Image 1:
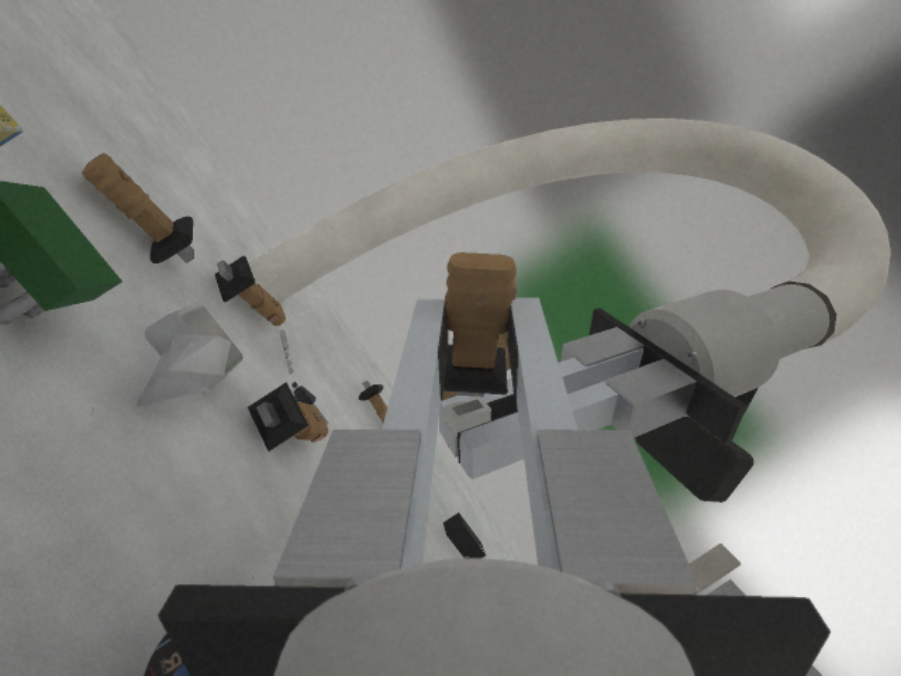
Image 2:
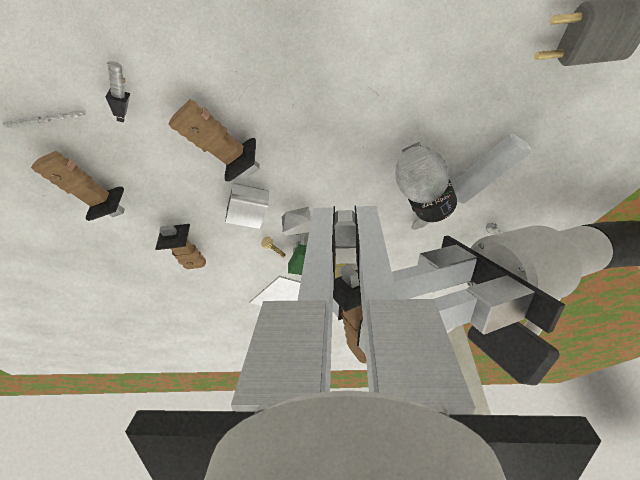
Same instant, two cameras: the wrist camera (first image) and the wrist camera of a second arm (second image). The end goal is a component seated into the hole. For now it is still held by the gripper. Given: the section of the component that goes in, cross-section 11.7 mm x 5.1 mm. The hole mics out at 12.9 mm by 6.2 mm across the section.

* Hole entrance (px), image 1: (468, 407)
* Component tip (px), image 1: (469, 392)
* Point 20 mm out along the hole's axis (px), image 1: (468, 370)
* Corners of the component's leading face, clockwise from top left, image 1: (457, 387), (482, 388), (483, 397), (456, 395)
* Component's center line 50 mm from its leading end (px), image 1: (479, 293)
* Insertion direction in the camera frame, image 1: [0.00, 0.84, 0.55]
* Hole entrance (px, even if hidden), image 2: (345, 255)
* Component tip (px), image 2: (348, 270)
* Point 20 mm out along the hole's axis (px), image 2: (346, 284)
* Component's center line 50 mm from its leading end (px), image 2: (358, 335)
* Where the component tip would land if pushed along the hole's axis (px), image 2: (348, 255)
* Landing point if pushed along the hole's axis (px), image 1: (469, 409)
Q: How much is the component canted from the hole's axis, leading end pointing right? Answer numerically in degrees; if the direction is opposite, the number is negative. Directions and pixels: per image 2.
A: -6.0
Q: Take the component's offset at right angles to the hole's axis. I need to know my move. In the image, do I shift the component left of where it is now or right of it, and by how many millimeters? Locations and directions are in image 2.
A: Left of it, 1.5 mm
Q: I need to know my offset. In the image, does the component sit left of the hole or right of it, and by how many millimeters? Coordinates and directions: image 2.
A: Right of it, 1.5 mm
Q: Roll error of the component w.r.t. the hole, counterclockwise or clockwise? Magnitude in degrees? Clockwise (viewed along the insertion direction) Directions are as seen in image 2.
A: Clockwise, 27.9°
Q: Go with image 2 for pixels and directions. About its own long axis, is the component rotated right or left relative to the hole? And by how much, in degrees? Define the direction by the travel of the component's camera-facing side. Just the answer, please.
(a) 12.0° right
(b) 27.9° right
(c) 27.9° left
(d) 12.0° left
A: b
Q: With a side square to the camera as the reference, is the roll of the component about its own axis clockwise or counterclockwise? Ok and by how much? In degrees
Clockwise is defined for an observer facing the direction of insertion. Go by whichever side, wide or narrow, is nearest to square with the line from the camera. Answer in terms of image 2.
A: Clockwise, 24.5°
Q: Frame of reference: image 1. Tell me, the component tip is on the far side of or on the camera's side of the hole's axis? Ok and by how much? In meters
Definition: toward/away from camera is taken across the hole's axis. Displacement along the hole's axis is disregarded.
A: Camera's side, 0.0013 m
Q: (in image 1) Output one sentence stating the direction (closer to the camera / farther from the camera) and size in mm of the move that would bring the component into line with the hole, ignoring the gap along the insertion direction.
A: Move it 1.3 mm farther from the camera.
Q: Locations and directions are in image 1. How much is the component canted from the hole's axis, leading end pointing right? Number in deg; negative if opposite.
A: -2.7
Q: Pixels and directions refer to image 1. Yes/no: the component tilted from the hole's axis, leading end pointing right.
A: No
